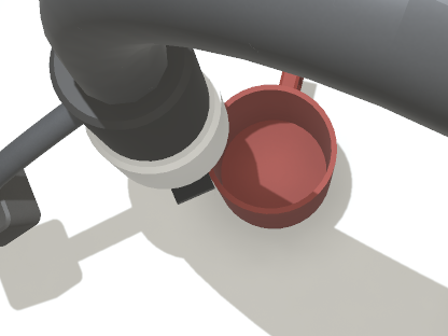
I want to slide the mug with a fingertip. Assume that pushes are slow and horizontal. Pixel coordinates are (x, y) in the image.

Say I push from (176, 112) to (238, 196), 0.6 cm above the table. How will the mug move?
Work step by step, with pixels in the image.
In the image, it goes mostly down.
The center of mass is at (274, 155). Projected to the push's height, it's at (275, 162).
The push's line passes left of the center of mass.
Pushing down, left of the center of mass, turns it counterclockwise.
Answer: It slides, and turns counterclockwise by about 30° (seen from above).
